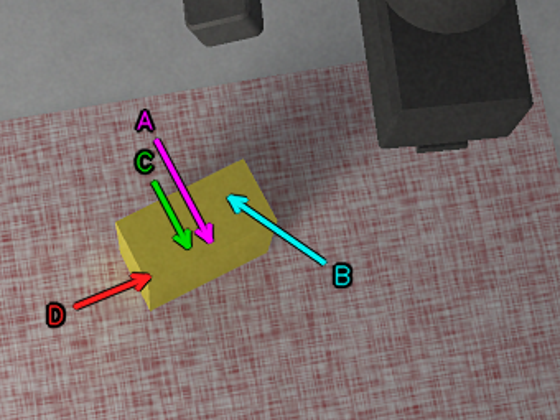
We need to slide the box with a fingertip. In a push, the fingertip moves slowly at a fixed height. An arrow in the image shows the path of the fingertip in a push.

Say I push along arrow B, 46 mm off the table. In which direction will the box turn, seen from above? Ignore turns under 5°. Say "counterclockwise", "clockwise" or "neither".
counterclockwise

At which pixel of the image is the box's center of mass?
(195, 237)

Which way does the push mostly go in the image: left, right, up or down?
left

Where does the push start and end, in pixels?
From (323, 262) to (230, 198)
